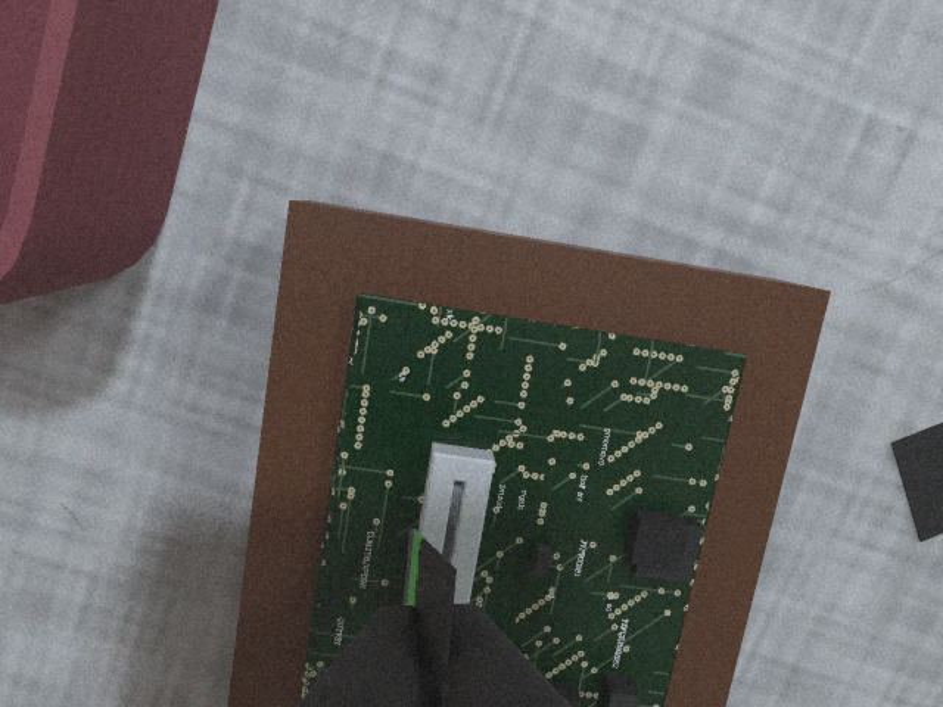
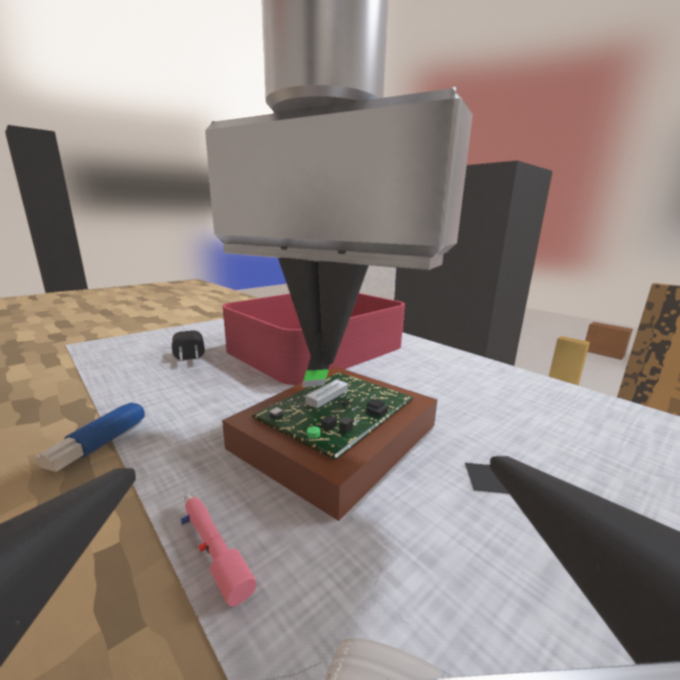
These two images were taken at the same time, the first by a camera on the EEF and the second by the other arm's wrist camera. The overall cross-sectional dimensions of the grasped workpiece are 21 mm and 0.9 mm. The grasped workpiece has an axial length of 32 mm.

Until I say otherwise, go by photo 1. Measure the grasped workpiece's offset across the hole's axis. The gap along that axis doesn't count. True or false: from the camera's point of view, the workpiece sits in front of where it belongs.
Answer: False
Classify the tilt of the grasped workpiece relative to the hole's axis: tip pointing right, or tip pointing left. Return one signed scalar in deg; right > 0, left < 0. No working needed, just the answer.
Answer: -8.4
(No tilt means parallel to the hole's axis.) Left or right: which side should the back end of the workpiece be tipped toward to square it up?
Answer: Left
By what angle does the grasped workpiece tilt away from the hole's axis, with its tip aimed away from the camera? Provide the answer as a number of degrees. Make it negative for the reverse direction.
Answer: 16.4
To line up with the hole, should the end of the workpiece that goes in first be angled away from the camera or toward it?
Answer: toward
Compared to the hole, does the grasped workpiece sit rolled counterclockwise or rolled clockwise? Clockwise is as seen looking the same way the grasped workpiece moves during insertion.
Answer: counterclockwise
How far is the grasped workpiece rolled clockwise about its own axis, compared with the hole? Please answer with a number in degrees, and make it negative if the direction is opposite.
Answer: -2.0
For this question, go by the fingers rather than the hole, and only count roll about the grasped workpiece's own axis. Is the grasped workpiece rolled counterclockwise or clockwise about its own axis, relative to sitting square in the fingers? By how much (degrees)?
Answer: clockwise, 6.4°
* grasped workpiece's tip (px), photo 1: [406, 603]
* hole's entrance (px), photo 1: [447, 551]
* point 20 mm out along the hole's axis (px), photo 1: [452, 625]
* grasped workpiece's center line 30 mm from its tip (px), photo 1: [440, 667]
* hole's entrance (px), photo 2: [327, 389]
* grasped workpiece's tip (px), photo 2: [313, 385]
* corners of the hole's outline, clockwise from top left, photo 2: [314, 395], [337, 382], [339, 383], [316, 395]
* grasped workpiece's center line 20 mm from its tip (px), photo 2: [322, 354]
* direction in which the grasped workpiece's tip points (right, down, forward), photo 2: [-0.28, 0.95, 0.15]
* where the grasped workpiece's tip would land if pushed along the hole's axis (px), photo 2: [313, 390]
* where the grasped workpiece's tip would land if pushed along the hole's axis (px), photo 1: [406, 592]
